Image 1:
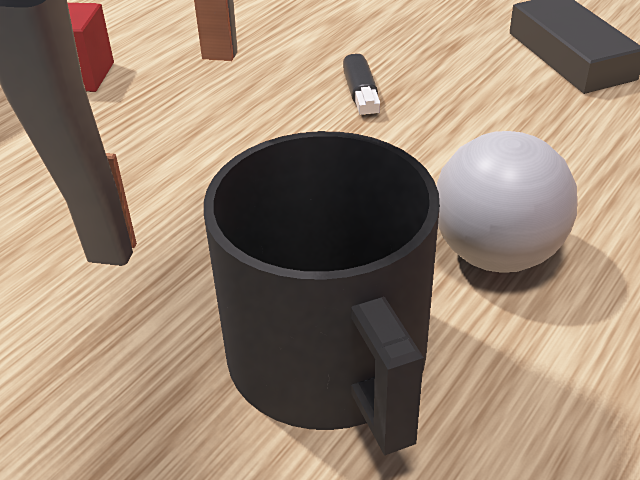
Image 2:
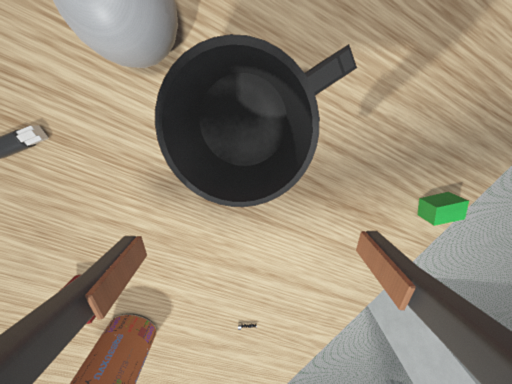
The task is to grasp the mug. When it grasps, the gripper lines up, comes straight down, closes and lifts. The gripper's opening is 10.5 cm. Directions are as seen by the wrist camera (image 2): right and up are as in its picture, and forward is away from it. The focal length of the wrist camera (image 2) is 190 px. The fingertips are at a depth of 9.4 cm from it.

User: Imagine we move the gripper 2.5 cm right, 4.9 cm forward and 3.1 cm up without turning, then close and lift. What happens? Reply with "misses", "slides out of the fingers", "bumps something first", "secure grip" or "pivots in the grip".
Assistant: bumps something first

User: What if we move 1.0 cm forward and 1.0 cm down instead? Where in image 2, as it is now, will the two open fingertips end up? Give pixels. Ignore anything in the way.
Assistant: (155, 259) and (348, 254)

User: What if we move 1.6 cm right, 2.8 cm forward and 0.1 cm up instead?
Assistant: (195, 231) and (359, 228)

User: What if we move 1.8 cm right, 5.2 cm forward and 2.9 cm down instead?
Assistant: (208, 264) and (345, 261)

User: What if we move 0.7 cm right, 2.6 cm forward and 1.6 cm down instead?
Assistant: (181, 258) and (347, 254)
